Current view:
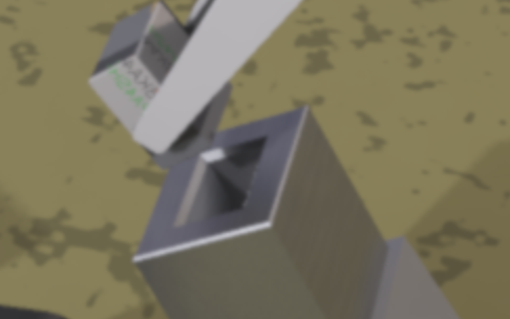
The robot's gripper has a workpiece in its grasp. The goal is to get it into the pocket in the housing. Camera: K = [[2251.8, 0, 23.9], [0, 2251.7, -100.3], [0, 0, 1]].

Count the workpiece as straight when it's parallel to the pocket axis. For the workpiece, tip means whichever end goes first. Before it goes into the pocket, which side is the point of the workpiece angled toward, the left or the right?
It's angled toward the right.

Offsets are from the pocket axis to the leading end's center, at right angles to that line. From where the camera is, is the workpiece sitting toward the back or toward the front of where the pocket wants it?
back

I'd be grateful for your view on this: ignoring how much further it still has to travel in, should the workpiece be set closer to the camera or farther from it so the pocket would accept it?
closer

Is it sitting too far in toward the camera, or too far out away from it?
Too far out away from it

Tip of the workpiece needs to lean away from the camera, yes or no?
Yes

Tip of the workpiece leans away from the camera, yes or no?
No

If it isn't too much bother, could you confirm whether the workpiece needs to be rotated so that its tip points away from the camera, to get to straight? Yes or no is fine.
Yes

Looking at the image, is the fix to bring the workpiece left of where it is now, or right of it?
The fix is to bring it left.

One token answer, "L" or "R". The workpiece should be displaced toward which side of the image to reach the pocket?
L
